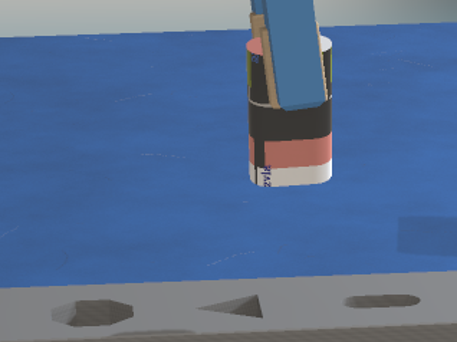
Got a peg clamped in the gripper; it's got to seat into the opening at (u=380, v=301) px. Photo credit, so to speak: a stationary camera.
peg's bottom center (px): (290, 175)
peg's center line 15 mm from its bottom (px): (290, 126)
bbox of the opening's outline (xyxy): [340, 294, 420, 308]
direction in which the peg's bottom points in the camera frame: [-0.05, 0.78, 0.63]
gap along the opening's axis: 3.76 cm
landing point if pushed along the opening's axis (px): (293, 305)
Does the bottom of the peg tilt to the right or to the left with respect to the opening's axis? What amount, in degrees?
left, 1 degree
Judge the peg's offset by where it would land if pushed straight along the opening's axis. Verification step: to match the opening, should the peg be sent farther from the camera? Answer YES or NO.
YES
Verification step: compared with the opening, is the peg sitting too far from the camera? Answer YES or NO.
NO
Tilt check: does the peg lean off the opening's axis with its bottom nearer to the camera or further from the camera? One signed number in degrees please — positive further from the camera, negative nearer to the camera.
16
